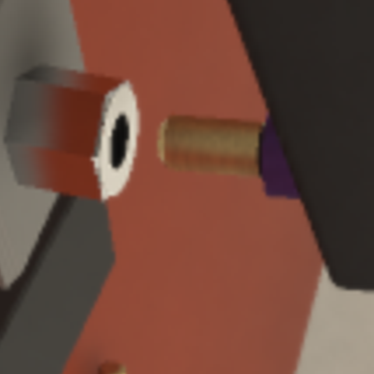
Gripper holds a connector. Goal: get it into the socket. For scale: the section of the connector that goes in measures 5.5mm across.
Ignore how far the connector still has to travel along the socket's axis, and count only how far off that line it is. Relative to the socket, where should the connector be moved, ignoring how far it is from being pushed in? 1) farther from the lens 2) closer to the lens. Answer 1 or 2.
1
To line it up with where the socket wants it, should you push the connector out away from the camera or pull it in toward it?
Push out
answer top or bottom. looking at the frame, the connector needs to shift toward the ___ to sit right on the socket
bottom
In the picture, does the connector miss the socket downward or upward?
It misses upward in the picture.
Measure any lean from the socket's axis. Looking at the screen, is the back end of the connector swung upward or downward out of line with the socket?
upward
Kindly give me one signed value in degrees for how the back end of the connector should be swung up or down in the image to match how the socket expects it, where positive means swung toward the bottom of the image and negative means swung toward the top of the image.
+6°
